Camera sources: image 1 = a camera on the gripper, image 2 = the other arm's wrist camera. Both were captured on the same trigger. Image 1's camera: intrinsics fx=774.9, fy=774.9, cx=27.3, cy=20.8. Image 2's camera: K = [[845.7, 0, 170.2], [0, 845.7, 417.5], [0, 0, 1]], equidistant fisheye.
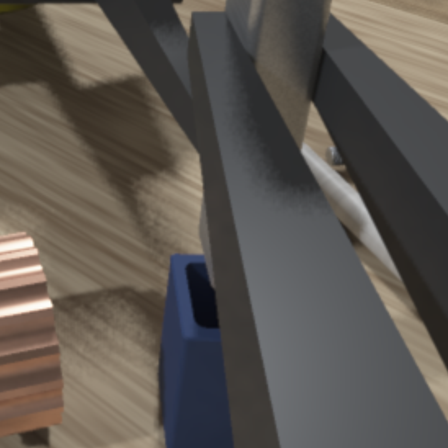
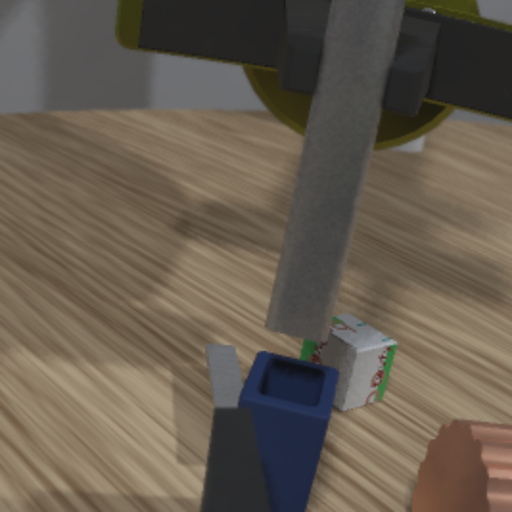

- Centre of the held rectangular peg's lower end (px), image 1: (234, 256)
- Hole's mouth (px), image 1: (219, 294)
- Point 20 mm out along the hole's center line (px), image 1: (231, 216)
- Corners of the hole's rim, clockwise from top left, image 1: (183, 261), (241, 263), (258, 329), (195, 327)
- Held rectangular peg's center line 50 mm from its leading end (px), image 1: (271, 23)
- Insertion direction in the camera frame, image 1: [0.01, 0.87, 0.49]
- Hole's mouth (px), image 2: (292, 381)
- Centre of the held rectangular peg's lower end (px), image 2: (298, 320)
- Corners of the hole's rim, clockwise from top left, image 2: (269, 356), (326, 370), (317, 408), (254, 393)
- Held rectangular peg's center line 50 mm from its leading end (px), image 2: (359, 44)
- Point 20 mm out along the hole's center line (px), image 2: (314, 281)
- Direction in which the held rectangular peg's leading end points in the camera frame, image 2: [-0.15, 0.86, 0.49]
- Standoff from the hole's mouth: 11.5 mm
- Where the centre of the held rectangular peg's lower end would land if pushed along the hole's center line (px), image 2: (286, 376)
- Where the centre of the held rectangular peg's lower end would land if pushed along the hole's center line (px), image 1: (227, 300)
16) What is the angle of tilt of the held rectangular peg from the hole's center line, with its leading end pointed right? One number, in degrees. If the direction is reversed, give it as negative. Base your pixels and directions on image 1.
1
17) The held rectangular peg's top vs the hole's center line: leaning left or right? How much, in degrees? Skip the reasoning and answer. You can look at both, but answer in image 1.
Left, 1 degree
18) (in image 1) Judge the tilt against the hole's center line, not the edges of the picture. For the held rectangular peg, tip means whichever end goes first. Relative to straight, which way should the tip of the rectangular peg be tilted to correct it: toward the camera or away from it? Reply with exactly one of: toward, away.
toward
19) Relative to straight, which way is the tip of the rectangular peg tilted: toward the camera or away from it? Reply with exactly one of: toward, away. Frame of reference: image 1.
away
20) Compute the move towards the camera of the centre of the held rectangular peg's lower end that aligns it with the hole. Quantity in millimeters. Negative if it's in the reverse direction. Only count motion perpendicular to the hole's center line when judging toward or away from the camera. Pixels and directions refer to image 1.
-0.9
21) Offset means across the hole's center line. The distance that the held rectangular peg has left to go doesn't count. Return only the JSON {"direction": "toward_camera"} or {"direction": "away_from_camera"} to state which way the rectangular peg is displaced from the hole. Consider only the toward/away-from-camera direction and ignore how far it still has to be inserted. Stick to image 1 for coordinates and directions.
{"direction": "toward_camera"}
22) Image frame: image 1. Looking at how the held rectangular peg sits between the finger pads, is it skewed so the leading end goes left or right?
Right
